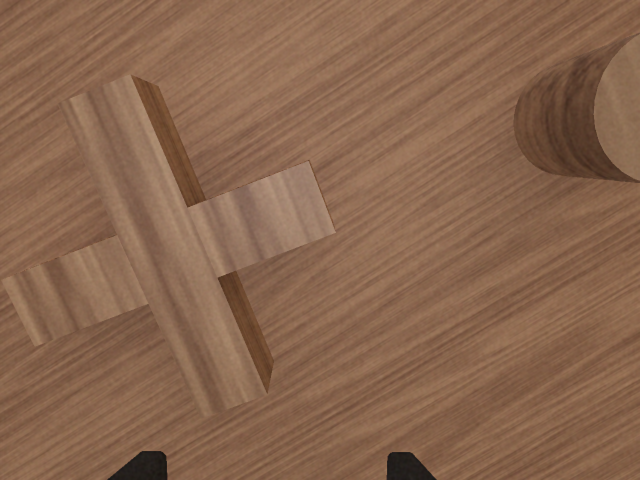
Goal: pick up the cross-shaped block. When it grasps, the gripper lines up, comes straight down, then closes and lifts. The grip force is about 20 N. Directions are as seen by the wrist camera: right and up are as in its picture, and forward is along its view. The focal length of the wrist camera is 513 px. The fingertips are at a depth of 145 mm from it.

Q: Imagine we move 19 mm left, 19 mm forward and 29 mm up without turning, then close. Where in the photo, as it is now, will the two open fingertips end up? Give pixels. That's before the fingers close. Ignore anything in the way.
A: [125, 358] and [319, 359]

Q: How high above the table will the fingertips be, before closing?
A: 18 mm

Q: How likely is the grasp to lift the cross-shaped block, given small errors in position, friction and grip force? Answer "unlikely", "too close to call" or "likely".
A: likely

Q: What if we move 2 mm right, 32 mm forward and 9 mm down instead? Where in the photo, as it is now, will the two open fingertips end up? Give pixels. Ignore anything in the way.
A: [200, 457] and [379, 458]

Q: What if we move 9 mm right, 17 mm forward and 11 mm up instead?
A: [212, 416] and [408, 417]

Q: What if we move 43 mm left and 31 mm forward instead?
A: [70, 433] and [251, 434]

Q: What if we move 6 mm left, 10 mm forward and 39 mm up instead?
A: [156, 330] and [361, 332]

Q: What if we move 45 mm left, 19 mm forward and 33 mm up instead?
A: [43, 345] and [237, 346]
